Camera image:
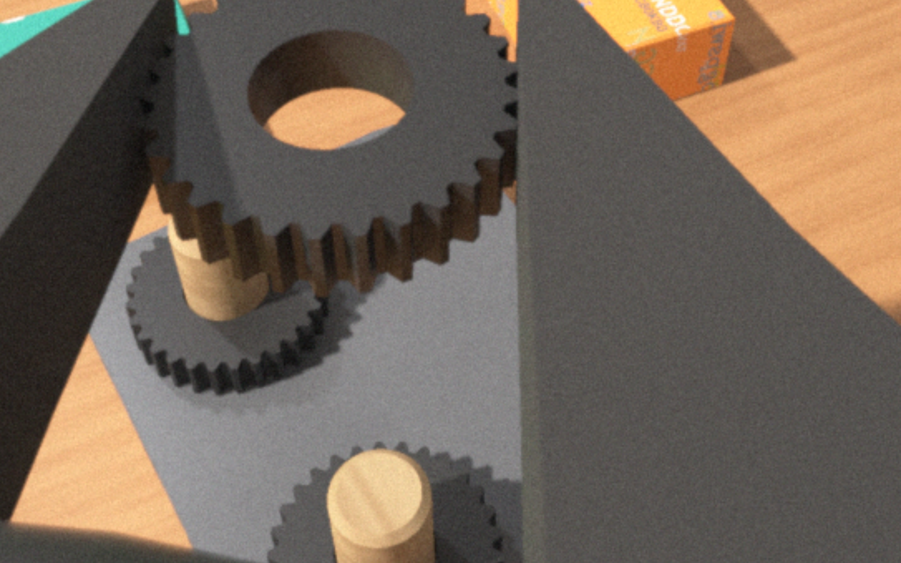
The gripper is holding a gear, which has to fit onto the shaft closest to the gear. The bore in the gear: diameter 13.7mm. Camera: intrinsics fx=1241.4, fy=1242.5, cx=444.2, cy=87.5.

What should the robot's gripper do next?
It's lined up and straight, so slide it straight on.
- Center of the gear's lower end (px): (336, 145)
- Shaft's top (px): (379, 492)
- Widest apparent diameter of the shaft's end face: 86 px
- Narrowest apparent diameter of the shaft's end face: 80 px
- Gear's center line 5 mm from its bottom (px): (332, 104)
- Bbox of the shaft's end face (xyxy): [336, 453, 421, 533]
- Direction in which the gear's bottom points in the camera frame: [0.01, 0.70, 0.71]
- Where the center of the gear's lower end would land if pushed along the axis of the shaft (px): (377, 493)
